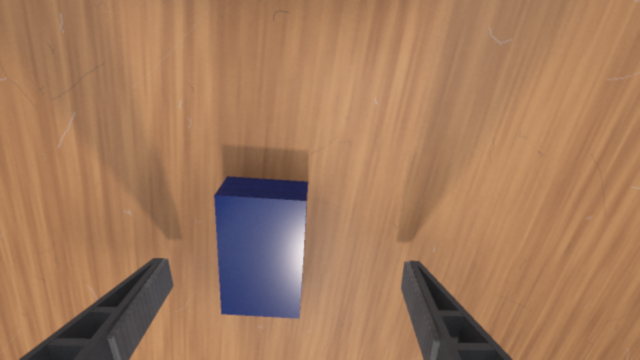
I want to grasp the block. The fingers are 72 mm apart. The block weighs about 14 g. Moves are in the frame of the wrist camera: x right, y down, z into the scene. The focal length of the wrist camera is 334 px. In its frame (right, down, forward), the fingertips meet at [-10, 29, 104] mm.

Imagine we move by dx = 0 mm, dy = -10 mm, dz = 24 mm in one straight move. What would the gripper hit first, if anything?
The table
